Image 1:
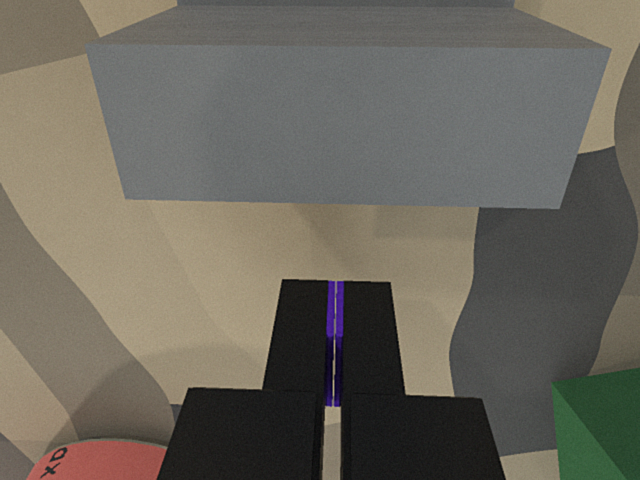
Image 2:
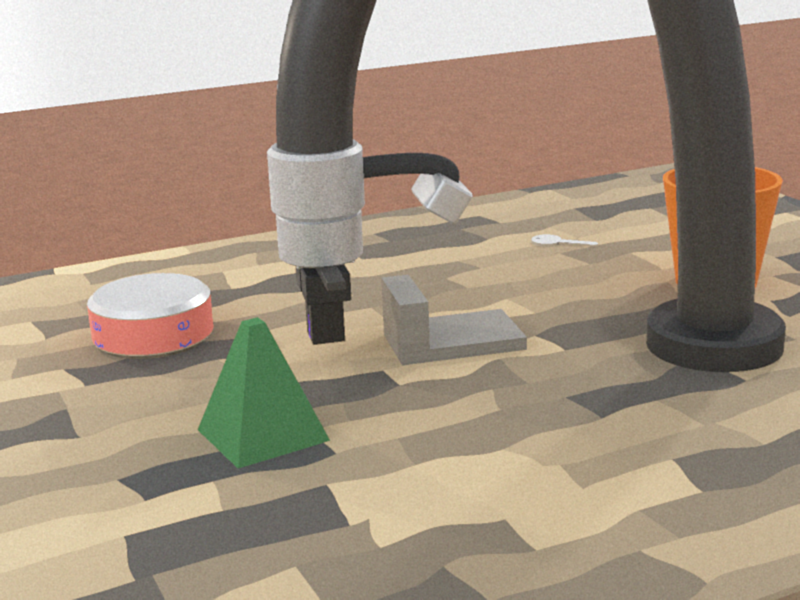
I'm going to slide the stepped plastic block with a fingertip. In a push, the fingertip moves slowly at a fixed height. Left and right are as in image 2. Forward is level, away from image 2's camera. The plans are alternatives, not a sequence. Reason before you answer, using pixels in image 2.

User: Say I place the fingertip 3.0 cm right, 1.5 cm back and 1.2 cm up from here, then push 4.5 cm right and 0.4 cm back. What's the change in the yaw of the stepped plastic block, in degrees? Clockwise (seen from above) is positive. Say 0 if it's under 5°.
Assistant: Center of mass: [432, 325]
Path: [368, 327] to [437, 327]
Looking along the push, its line passes 3.5 cm right of the center of mass.
Pushing on the right turns it counterclockwise.
Answer: -34

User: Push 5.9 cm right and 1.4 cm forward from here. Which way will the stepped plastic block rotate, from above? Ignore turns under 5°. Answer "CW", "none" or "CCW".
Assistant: Center of mass: [432, 325]
Path: [326, 336] to [413, 326]
The line of the push goes through the center of mass.
That leaves almost no lever to turn it.
Answer: none

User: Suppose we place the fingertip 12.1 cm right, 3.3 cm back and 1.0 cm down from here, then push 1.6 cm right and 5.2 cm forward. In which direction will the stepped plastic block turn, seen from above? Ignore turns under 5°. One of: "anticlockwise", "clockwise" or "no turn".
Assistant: Center of mass: [432, 325]
Path: [511, 364] to [527, 333]
Looking along the push, its line passes 6.2 cm right of the center of mass.
Pushing on the right turns it counterclockwise.
Answer: anticlockwise

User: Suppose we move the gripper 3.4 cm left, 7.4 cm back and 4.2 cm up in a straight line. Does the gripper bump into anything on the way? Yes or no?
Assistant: Path of the gripper's tip: [326, 336] to [260, 321]
Height above the table: 1.5 cm to 5.7 cm
Nothing is in the way.
Answer: No

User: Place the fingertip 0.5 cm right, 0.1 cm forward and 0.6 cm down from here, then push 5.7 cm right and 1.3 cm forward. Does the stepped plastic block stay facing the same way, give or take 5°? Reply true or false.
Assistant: Center of mass: [432, 325]
Path: [333, 343] to [418, 333]
The line of the push goes through the center of mass.
That leaves almost no lever to turn it.
Answer: true

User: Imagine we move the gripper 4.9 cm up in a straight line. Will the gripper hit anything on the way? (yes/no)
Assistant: Path of the gripper's tip: [326, 336] to [321, 267]
Height above the table: 1.5 cm to 6.5 cm
Nothing is in the way.
Answer: no
